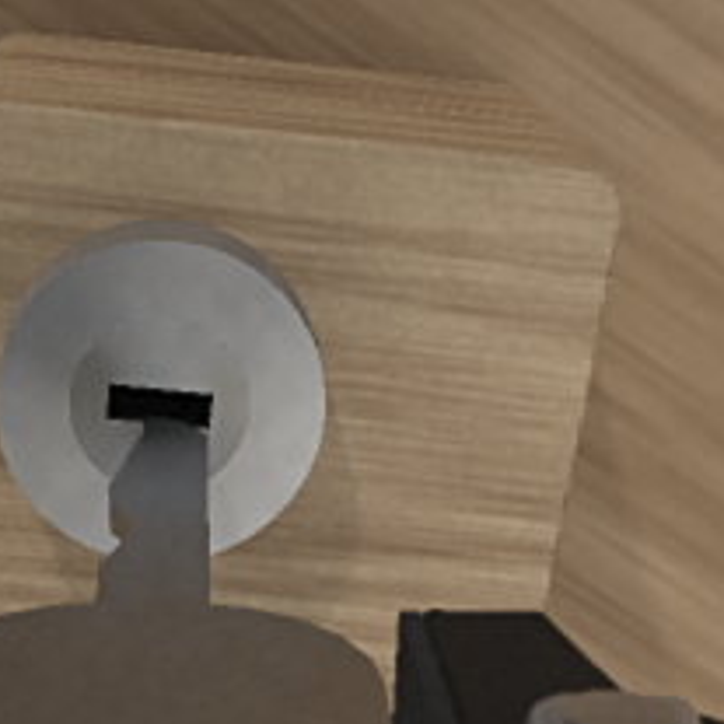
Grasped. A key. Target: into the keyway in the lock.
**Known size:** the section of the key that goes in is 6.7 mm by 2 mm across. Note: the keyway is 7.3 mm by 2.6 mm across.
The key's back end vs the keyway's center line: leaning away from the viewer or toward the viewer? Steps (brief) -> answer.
If it were straight, the key would be seen about 17° from end-on
It's seen about 19° from end-on
Its back end leans 19 - 17 = 2° away from the viewer, so its tip points toward the viewer
Final answer: away
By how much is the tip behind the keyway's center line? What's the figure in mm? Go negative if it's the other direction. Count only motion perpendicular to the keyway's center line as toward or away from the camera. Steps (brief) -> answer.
Tip at (158, 432), keyway at (159, 406)
Gap along the axis ≈ 0.2 mm
Pushed straight in, it lands at (158, 431)
Its miss has a component of 24.7 px away from the viewer
Scale that way ≈ 13.82 px/mm
Offset = 24.7 / 13.82 = 1.8 mm
Final answer: +1.8
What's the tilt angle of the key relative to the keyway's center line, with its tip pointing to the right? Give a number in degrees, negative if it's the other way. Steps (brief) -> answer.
Tip at (158, 432)
30 mm back along its center line: (151, 606)
If it were straight, that would be at (157, 582)
The difference has a component of 5.1 px to the left
At about 17.36 px/mm, that's 5.1 / 17.36 = 0.3 mm
Its back end leans asin(0.3 / 30) = 1° that way, so its tip points to the right
Final answer: +1
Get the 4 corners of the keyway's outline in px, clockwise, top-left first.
(109, 383), (213, 394), (209, 429), (105, 418)
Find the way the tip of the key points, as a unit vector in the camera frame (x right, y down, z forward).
[0.02, -0.45, 0.89]
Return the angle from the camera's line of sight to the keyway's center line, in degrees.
16°
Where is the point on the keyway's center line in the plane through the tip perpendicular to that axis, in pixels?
(159, 407)
